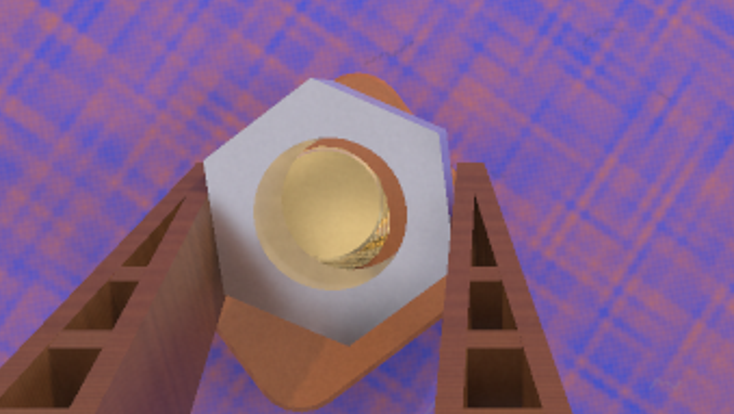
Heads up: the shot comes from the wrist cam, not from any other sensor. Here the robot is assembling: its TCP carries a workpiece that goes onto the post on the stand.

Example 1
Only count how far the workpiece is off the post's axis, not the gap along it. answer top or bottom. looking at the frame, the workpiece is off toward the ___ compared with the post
bottom
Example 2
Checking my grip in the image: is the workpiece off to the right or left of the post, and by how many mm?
Right, 5.0 mm
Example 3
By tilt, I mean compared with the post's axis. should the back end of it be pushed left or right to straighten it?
right
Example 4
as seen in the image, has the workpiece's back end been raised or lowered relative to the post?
it's been lowered.
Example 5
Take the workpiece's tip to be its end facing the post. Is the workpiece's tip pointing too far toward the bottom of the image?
No
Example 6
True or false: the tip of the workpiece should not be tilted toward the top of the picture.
True
